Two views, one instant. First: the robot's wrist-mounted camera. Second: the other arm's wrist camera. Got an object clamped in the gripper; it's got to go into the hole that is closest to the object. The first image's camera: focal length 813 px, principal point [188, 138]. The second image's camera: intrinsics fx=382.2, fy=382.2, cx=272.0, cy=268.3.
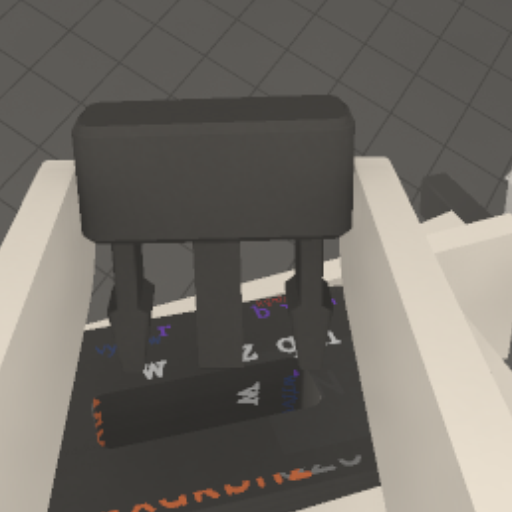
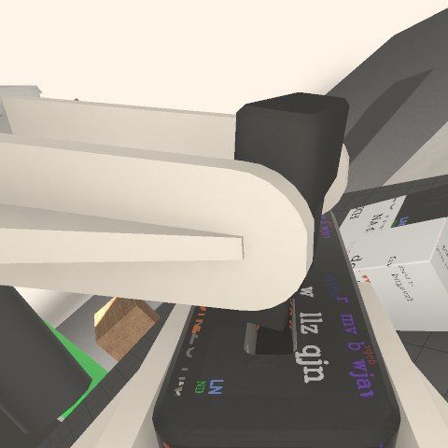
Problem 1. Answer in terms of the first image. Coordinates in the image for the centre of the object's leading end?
[221, 352]
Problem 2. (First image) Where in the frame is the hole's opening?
[206, 400]
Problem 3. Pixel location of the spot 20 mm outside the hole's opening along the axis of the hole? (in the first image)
[202, 274]
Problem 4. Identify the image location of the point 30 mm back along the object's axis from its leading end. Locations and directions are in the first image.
[212, 133]
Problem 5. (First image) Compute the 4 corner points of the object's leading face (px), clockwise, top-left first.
[128, 336], [315, 333], [322, 369], [121, 372]
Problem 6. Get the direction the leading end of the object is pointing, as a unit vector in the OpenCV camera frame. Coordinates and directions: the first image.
[0.05, 0.93, 0.35]
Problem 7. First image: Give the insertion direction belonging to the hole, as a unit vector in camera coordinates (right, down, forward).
[0.03, 0.89, 0.46]
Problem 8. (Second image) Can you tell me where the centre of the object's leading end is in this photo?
[280, 288]
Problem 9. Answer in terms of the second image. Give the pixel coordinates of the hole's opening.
[272, 306]
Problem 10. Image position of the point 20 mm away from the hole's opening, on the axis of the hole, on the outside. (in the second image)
[269, 212]
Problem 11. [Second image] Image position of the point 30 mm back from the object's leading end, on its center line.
[301, 121]
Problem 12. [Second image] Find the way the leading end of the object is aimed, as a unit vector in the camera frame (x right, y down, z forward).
[-0.10, 0.87, 0.49]
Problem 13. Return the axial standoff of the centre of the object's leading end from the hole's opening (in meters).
0.006 m
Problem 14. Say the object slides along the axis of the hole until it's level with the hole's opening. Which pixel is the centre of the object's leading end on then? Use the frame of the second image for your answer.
[281, 313]
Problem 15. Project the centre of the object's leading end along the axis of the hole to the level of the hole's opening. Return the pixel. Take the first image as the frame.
[222, 386]
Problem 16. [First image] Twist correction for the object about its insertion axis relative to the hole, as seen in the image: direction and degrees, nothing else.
counterclockwise 16°
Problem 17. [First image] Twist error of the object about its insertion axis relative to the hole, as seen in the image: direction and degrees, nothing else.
clockwise 16°
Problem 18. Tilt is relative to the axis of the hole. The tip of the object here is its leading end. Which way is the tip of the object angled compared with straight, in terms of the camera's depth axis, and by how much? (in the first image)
Toward the camera, 7°
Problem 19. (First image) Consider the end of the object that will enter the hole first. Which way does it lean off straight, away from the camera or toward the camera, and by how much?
Toward the camera, 7°
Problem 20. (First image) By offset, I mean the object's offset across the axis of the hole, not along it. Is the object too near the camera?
No
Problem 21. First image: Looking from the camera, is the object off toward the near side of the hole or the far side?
Far side
